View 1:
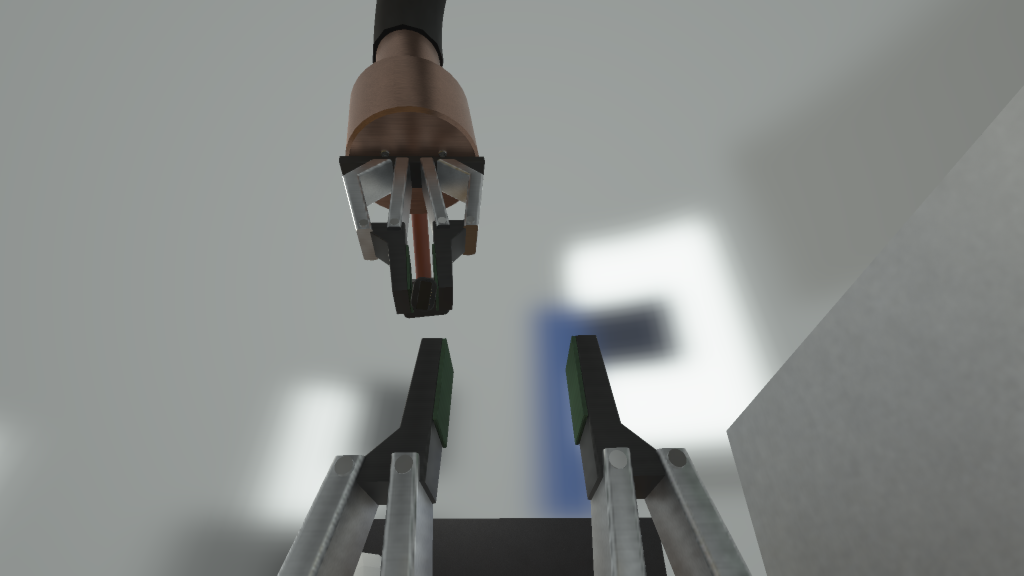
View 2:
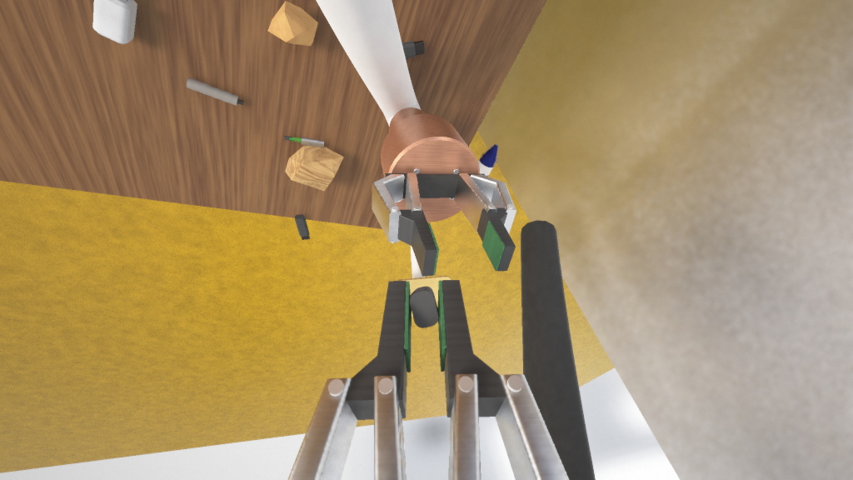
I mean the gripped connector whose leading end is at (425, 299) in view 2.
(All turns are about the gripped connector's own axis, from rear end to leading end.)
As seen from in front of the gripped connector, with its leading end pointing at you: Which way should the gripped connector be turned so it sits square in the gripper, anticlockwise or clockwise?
anticlockwise
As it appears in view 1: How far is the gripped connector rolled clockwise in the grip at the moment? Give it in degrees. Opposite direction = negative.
13
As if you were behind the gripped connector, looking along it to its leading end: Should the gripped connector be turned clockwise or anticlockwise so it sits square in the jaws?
clockwise
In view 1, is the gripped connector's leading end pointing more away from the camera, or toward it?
toward
